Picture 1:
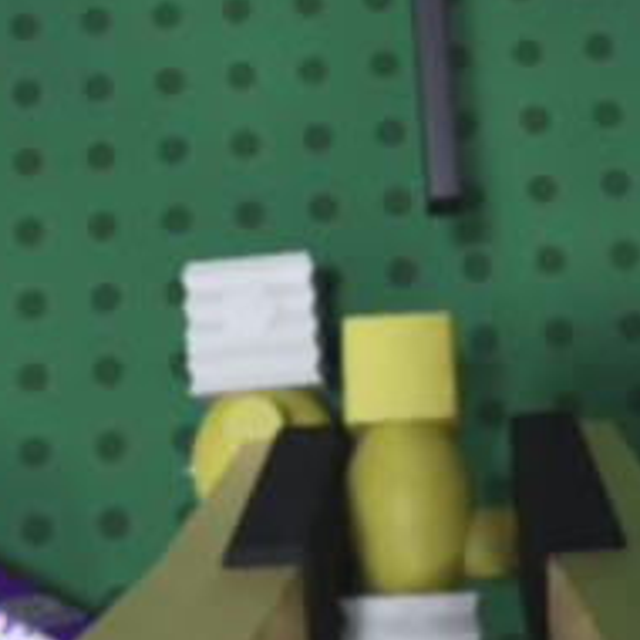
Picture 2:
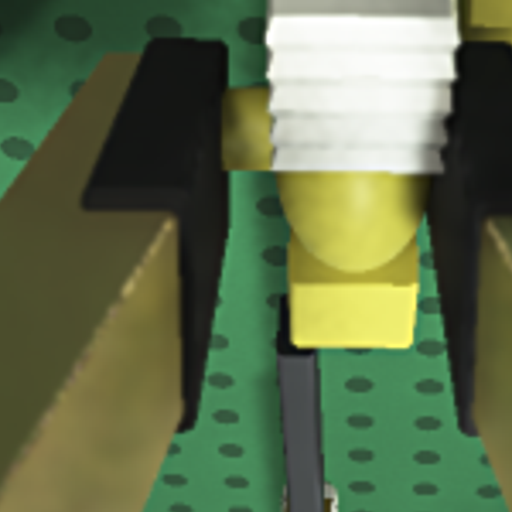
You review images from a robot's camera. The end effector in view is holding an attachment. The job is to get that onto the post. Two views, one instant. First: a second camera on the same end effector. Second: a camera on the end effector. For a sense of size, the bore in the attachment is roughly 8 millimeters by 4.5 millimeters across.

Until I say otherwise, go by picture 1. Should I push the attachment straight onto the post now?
No. Tilt the attachment's rear end 3.7 degrees away from the viewer, pivoting on its leading end. Turn it 2.2 degrees clockwise, as seen from its rear end. Move the attachment 5.8 mm to the right and 4.5 mm away from the viewer. Then push it straight on.
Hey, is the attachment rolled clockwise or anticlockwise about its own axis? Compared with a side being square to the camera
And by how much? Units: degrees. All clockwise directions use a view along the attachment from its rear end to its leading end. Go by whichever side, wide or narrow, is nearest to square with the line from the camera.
anticlockwise, 2.7 degrees
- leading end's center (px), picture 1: (401, 332)
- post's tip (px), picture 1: (444, 206)
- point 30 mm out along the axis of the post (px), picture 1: (465, 473)
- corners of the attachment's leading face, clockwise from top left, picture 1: (341, 317), (451, 310), (453, 345), (356, 350)
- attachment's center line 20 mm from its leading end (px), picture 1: (409, 522)
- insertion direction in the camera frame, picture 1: [-0.07, -0.98, 0.16]
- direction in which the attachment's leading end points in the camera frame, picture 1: [-0.05, -0.97, 0.23]
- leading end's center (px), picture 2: (350, 277)
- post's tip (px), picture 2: (296, 324)
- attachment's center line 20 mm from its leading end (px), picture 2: (355, 146)
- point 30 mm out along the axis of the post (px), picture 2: (285, 131)
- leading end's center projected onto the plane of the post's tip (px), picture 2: (351, 364)
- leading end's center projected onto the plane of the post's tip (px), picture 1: (391, 198)
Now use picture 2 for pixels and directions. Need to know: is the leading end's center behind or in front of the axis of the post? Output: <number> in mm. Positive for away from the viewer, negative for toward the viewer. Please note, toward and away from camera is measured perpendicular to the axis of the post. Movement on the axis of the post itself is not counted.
-4.8
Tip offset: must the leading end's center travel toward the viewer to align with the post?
no
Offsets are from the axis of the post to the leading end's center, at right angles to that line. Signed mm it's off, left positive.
-5.5 mm
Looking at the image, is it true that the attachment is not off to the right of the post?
No
